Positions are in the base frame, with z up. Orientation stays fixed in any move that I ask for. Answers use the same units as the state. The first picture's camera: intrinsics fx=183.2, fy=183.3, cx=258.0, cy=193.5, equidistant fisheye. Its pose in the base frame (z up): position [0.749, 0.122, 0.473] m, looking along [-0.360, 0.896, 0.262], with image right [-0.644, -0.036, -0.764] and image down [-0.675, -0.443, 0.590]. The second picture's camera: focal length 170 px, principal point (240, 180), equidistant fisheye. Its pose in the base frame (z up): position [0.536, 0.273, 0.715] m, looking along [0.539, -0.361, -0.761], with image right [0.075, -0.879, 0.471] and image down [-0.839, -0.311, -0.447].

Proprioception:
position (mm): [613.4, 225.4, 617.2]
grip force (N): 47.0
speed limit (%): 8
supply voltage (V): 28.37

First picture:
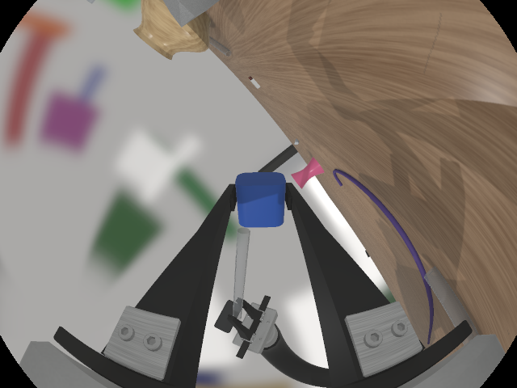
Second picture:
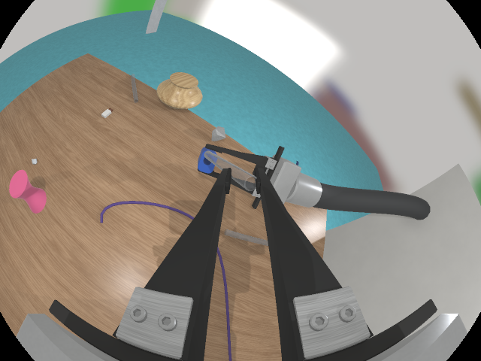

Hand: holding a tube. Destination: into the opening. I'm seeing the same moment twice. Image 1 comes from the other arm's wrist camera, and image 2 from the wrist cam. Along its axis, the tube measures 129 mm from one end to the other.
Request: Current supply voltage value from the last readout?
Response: 28.37 V
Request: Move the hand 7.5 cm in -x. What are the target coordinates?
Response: [538.4, 225.4, 617.2]
